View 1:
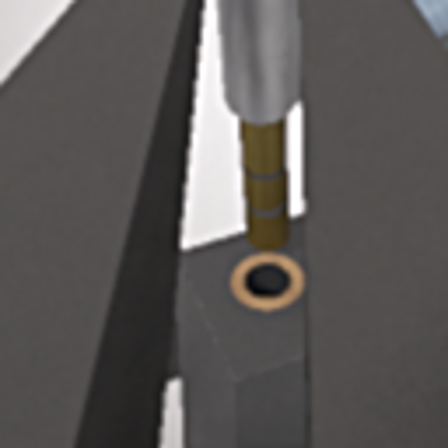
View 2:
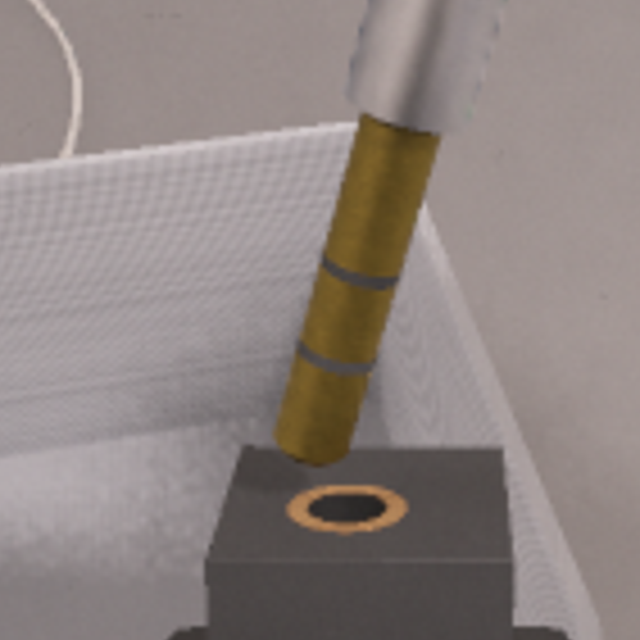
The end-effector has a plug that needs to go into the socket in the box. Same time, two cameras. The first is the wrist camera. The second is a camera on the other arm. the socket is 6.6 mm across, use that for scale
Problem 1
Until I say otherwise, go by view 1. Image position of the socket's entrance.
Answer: (267, 281)

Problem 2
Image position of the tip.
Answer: (268, 234)

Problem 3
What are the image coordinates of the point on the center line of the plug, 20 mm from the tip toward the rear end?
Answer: (263, 141)

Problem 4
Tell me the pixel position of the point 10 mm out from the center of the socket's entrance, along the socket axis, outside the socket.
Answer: (266, 217)

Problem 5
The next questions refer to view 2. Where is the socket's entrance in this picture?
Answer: (347, 508)

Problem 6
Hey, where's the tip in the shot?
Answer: (307, 451)

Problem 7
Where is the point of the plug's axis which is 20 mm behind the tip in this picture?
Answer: (371, 229)

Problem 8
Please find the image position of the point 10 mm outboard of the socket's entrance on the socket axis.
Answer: (345, 390)

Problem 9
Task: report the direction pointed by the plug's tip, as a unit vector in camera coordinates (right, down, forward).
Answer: [-0.27, 0.89, 0.38]

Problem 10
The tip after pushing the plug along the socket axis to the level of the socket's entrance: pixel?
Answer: (308, 500)

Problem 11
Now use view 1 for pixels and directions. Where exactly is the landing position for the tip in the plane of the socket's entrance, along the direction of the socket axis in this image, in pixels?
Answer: (268, 261)

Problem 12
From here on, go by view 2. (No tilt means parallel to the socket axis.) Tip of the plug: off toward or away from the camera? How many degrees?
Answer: Away, 8°

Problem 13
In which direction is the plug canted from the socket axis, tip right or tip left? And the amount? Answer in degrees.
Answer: 15 deg left

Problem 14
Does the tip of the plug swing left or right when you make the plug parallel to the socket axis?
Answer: Right

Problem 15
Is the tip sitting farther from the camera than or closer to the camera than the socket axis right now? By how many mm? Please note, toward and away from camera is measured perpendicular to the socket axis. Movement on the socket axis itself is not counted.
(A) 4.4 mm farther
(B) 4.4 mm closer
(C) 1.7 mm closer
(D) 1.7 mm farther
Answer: D

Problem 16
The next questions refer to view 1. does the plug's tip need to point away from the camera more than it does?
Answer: no

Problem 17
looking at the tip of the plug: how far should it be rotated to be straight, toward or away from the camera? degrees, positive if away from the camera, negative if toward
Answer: -17°
